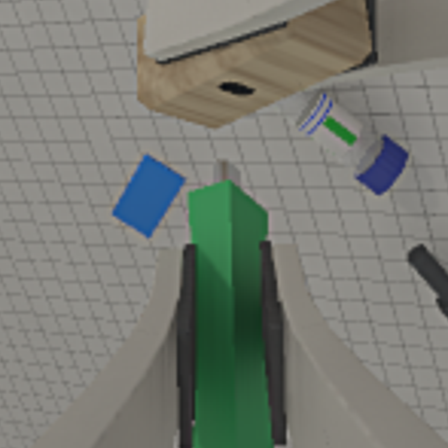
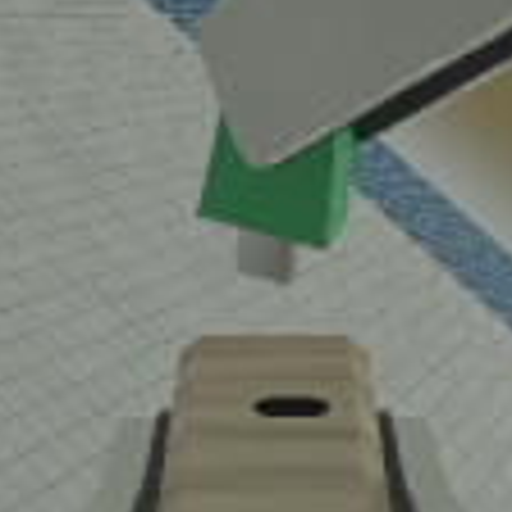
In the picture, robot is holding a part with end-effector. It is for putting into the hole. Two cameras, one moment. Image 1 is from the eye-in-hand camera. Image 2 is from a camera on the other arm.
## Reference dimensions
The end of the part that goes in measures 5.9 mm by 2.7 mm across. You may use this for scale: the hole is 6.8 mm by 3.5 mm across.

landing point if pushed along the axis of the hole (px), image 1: (223, 103)
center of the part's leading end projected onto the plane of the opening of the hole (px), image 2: (264, 377)
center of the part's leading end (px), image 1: (227, 167)
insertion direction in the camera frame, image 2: [0.00, 0.99, 0.16]
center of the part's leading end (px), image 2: (264, 272)
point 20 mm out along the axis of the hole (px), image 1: (245, 218)
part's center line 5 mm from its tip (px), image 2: (271, 223)
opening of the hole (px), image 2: (291, 407)
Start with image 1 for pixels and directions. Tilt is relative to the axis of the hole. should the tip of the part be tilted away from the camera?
no
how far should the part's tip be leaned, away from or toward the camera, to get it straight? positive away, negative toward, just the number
-9°
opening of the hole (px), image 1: (236, 88)
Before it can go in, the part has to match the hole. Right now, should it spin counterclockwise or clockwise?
counterclockwise
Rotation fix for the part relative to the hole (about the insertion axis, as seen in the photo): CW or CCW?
CCW
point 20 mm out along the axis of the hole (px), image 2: (291, 195)
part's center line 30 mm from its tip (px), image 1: (232, 375)
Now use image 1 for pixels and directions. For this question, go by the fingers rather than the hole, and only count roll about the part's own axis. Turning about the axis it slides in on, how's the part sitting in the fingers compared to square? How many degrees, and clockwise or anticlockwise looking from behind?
28 degrees anticlockwise
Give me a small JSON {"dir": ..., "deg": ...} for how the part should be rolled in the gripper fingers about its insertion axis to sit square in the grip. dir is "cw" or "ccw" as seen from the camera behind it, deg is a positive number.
{"dir": "cw", "deg": 28}
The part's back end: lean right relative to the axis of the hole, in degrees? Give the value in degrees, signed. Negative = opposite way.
-2
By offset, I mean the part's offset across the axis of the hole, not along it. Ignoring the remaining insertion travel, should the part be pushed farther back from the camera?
No.
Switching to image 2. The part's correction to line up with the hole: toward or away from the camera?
Toward
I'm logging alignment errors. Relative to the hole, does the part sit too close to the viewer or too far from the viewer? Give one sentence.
It sits too far from the viewer.
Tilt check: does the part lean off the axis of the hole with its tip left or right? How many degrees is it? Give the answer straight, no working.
left, 8°
